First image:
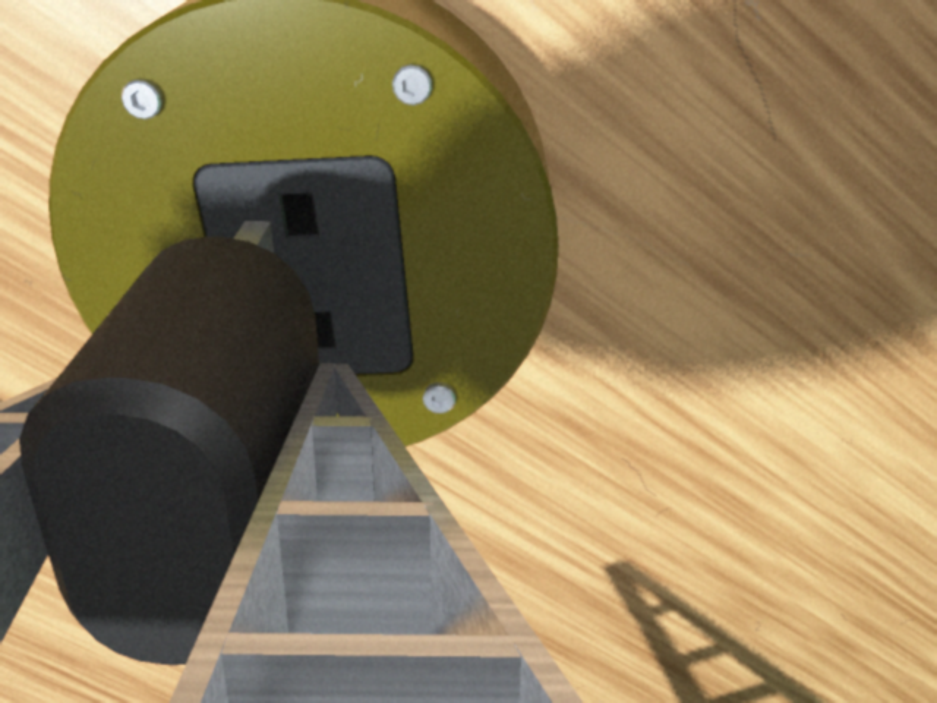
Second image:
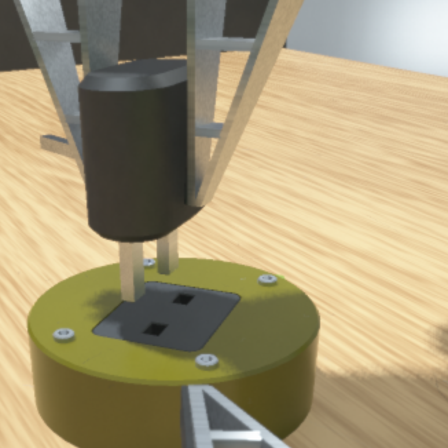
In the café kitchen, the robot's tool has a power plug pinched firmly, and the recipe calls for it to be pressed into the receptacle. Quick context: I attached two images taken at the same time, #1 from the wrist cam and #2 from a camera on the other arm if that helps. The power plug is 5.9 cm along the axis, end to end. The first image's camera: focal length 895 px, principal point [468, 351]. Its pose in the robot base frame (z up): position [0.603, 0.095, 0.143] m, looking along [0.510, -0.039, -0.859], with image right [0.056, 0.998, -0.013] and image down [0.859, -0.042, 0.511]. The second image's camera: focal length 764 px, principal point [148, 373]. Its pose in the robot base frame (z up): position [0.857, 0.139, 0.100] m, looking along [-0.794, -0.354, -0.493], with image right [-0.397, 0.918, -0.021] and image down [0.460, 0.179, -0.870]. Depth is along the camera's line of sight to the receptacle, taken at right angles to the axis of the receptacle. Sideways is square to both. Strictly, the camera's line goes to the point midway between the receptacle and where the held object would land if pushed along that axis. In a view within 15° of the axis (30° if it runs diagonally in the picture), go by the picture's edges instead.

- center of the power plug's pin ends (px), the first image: [267, 300]
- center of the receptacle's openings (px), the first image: [308, 276]
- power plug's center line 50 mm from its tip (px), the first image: [170, 498]
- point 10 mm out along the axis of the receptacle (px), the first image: [298, 303]
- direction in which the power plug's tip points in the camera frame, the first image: [0.03, -0.51, 0.86]
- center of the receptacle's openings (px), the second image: [169, 313]
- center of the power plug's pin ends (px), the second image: [151, 284]
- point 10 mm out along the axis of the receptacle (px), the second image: [169, 281]
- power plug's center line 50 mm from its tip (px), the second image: [144, 104]
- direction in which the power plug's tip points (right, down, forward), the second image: [0.04, 0.88, 0.48]
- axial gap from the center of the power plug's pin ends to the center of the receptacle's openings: 8.3 mm
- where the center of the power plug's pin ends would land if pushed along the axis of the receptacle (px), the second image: [152, 310]
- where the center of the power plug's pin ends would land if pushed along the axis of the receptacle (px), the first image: [277, 278]

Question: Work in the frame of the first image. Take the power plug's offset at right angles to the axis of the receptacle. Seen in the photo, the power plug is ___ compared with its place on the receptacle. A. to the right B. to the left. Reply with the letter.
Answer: B

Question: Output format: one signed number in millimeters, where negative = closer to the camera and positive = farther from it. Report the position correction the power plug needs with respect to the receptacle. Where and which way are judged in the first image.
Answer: -2.8

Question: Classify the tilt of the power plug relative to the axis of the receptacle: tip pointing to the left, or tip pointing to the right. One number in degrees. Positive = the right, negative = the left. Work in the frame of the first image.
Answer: 1.2

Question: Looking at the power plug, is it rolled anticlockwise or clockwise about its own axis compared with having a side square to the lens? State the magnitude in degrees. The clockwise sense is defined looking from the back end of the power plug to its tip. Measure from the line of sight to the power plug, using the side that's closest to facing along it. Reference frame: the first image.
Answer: anticlockwise, 28.2°

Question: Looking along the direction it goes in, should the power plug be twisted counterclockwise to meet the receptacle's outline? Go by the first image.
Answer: Yes.
